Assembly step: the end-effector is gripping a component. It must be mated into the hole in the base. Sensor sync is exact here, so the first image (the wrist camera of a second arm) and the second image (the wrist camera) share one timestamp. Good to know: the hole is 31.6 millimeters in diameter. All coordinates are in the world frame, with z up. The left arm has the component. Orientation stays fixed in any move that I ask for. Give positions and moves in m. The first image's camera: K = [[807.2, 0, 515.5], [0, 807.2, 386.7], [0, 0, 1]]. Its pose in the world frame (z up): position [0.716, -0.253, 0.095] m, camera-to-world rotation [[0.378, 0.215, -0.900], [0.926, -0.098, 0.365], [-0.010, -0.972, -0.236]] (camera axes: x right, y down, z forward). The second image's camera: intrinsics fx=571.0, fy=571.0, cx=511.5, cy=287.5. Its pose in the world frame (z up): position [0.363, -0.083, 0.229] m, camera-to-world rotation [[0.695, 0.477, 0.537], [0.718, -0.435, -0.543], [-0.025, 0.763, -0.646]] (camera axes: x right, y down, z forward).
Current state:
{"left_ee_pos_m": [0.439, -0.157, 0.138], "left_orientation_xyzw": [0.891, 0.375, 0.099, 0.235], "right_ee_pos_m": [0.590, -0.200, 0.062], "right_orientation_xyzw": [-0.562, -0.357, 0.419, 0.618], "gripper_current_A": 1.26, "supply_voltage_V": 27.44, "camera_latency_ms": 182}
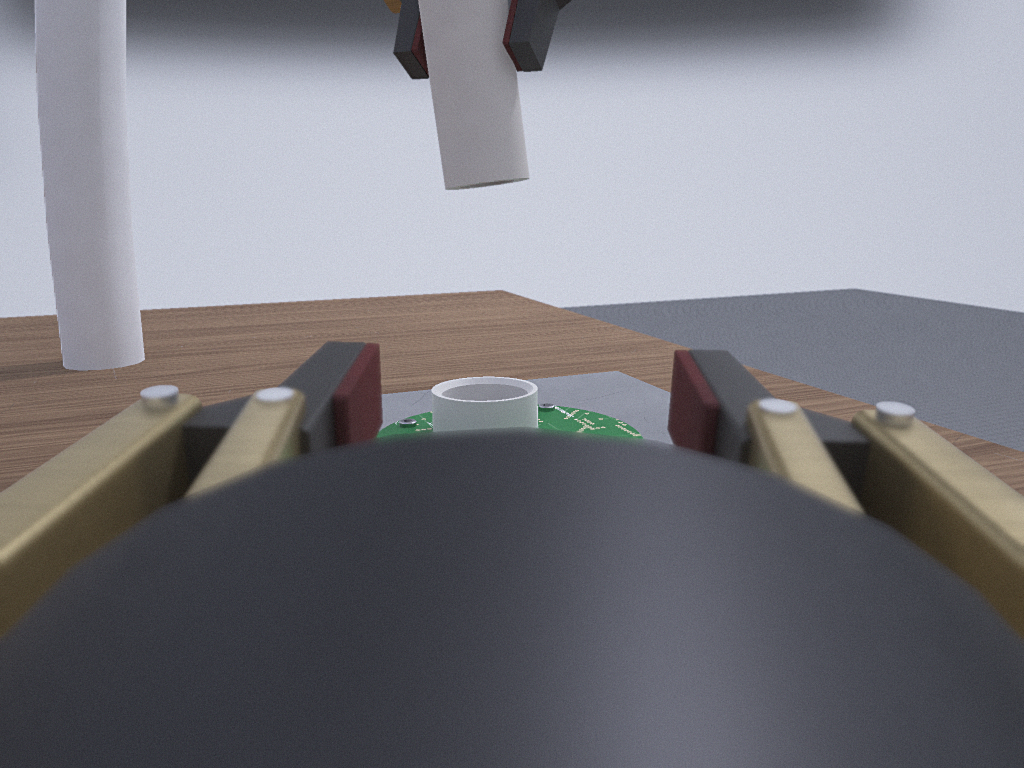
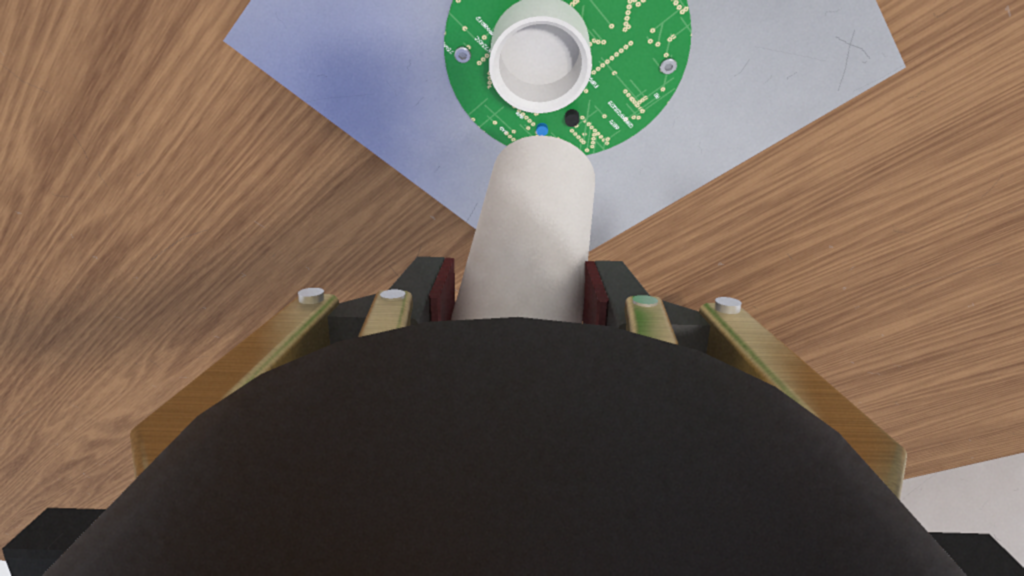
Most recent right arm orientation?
[-0.562, -0.357, 0.419, 0.618]
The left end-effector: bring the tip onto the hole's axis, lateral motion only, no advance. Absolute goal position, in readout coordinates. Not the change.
[0.443, -0.161, 0.138]
